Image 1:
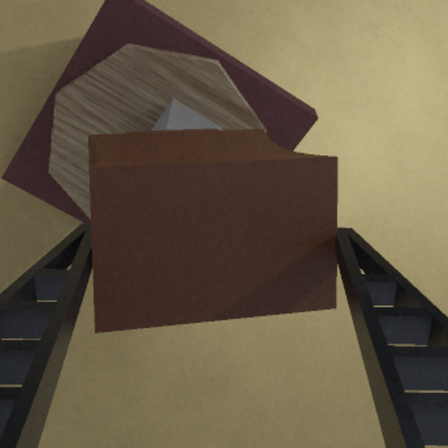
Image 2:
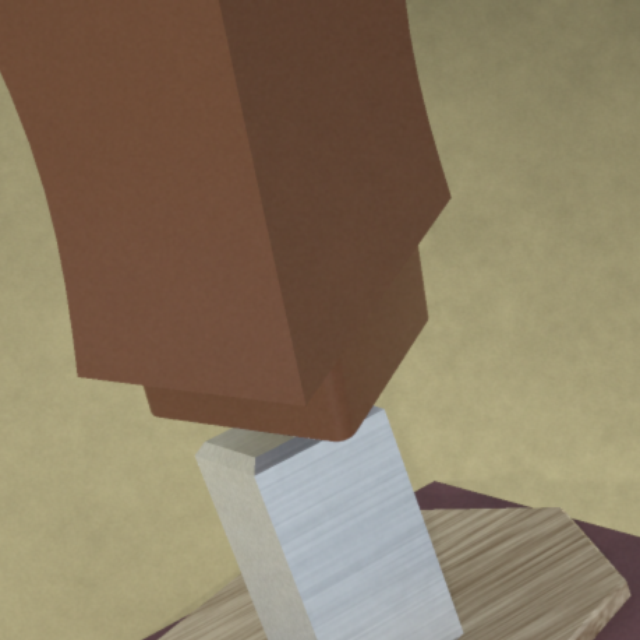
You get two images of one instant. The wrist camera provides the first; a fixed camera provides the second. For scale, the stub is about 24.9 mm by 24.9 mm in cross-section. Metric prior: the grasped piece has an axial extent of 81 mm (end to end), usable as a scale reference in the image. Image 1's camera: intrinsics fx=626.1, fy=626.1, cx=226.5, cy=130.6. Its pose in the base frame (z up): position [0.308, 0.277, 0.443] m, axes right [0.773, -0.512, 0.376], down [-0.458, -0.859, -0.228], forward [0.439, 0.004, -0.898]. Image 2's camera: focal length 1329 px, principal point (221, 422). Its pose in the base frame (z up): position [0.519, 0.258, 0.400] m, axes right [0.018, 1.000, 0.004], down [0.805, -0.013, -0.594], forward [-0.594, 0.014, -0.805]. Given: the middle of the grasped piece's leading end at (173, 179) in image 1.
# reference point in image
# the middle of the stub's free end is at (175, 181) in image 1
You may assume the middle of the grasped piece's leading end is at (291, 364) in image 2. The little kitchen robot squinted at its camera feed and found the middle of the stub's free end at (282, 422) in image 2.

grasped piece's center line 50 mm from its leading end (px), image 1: (197, 211)
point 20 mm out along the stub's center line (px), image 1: (171, 208)
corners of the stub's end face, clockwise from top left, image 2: (204, 441), (306, 391), (364, 402), (255, 457)
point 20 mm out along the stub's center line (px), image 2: (240, 311)
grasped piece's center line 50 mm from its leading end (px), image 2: (228, 72)
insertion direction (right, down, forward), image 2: [0.35, 0.90, 0.25]
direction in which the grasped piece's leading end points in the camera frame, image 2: [0.21, 0.80, 0.57]
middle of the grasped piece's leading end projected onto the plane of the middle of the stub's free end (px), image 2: (311, 417)
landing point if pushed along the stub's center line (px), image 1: (174, 167)
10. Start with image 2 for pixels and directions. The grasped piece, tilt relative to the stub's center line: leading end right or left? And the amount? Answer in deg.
left, 7 degrees
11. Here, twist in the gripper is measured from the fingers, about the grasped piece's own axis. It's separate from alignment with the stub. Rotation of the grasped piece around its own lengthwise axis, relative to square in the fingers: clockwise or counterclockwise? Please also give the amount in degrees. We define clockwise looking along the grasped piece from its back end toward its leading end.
counterclockwise, 2 degrees
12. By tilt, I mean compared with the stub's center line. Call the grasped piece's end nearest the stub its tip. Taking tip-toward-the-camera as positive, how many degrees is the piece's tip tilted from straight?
-20 degrees
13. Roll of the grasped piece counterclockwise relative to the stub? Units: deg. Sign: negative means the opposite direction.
32
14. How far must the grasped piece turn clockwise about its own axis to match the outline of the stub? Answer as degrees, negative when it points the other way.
32
